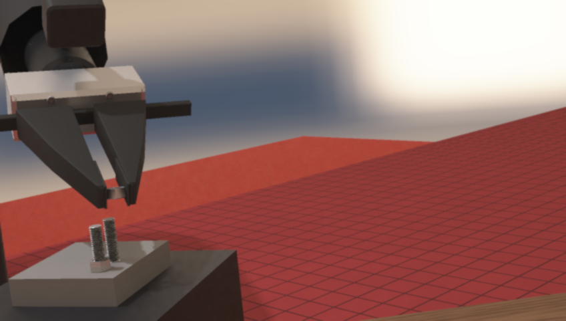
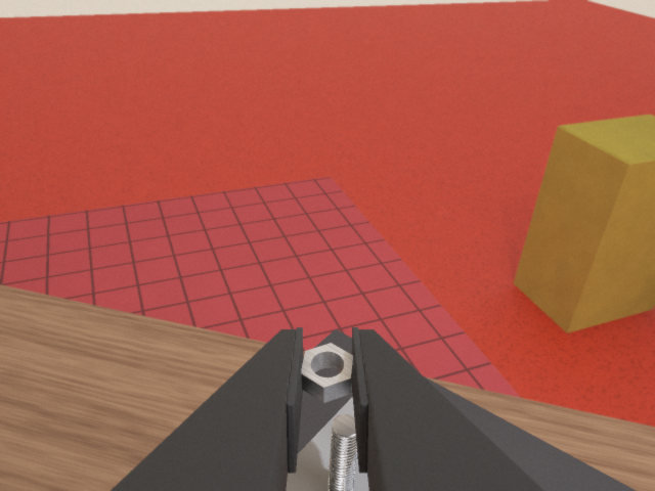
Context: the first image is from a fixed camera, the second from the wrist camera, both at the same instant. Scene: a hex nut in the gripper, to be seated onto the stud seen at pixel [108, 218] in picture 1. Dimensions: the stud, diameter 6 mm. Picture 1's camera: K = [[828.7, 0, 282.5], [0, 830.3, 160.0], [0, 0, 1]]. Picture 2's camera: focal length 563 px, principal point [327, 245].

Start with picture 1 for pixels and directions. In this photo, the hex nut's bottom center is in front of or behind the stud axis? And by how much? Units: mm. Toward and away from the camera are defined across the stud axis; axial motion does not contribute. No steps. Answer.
In front, 2 mm
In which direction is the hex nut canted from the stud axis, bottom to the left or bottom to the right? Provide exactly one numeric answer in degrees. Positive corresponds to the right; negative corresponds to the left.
-2
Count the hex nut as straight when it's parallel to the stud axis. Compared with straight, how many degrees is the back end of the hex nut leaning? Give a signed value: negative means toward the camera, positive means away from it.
+5°
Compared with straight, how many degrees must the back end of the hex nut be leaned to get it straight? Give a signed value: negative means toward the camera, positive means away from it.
-5°
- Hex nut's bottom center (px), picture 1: [115, 198]
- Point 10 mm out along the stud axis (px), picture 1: [105, 199]
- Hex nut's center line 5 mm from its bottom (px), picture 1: [114, 188]
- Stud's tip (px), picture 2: [346, 425]
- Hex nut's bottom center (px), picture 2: [327, 381]
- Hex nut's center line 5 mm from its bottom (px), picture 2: [327, 364]
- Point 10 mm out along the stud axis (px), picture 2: [349, 391]
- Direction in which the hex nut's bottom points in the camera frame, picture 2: [0.00, 0.79, 0.62]
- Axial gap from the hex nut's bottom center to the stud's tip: 10 mm
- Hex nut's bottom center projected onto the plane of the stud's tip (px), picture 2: [325, 415]
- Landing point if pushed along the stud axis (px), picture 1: [118, 218]
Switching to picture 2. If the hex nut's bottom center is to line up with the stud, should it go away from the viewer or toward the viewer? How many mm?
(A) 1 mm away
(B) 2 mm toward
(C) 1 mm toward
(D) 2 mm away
B
